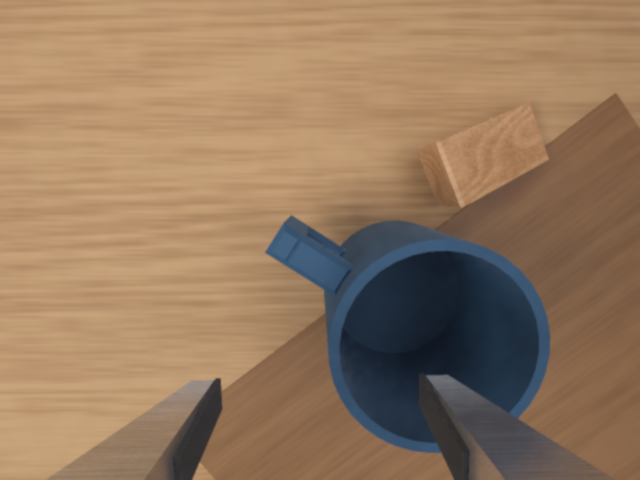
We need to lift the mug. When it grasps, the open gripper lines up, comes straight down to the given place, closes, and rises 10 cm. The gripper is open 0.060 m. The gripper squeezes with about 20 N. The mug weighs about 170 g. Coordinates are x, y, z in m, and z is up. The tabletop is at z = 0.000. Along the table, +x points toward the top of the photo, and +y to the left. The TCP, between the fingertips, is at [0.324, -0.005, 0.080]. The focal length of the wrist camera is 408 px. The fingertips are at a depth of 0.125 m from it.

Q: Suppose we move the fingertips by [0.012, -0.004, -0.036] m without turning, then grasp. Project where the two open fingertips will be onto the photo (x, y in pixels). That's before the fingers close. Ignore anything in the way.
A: [253, 319] and [408, 316]

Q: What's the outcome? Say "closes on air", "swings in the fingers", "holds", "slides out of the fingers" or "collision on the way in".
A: holds

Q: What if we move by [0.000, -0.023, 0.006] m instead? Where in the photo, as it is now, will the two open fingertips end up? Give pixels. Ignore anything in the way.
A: [295, 403] and [501, 398]

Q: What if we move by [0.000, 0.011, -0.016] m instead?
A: [201, 370] and [376, 366]
